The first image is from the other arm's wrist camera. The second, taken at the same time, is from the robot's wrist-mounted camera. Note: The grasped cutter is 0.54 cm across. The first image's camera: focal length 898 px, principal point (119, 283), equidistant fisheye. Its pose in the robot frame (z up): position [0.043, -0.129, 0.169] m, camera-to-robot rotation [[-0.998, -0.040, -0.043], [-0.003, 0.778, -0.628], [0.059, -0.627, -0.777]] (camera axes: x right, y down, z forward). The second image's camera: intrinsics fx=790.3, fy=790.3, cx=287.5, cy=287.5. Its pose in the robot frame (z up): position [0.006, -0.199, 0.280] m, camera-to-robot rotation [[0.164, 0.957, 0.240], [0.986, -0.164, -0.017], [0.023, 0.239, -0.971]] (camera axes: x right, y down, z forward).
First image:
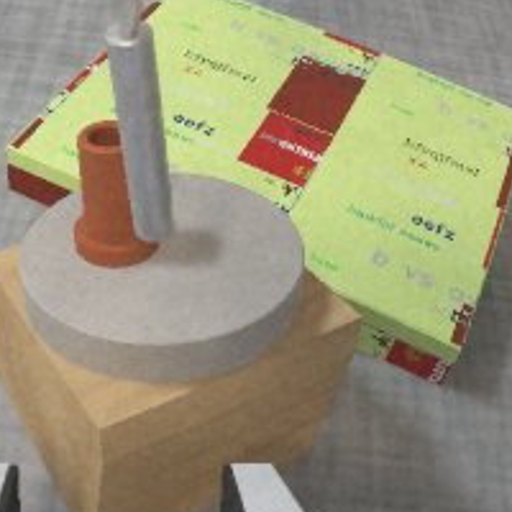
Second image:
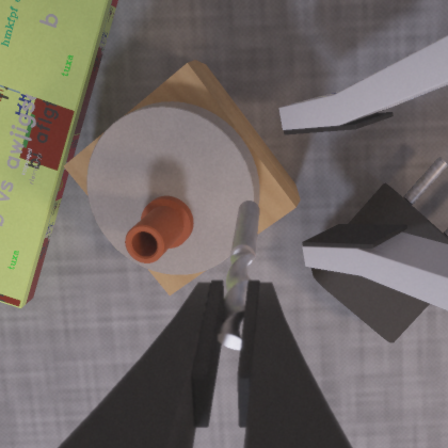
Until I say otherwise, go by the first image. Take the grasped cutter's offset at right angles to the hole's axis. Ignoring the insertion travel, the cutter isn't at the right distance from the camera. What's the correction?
Move it farther from the camera.

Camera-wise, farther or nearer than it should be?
Nearer

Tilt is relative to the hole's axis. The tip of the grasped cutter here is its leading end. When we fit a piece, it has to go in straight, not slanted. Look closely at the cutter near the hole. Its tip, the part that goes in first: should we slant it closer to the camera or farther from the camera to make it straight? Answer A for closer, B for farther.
A

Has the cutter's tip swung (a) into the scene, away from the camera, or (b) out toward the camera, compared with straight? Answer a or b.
a

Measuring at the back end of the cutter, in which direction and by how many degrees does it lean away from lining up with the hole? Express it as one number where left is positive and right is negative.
+4°

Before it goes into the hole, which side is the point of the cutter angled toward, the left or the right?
It's angled toward the right.

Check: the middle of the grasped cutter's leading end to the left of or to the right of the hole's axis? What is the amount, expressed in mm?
5.9 mm right

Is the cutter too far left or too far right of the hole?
right
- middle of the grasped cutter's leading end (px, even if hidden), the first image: (155, 230)
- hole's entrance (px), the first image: (109, 134)
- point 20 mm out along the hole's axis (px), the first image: (102, 20)
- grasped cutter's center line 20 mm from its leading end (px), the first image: (139, 110)
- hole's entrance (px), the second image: (144, 244)
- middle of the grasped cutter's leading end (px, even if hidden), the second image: (249, 210)
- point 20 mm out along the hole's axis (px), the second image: (116, 271)
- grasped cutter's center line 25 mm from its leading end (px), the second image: (244, 246)
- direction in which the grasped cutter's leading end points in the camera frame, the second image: [0.00, -0.42, 0.91]
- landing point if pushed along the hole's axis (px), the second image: (251, 207)
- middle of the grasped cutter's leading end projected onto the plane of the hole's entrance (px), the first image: (156, 246)
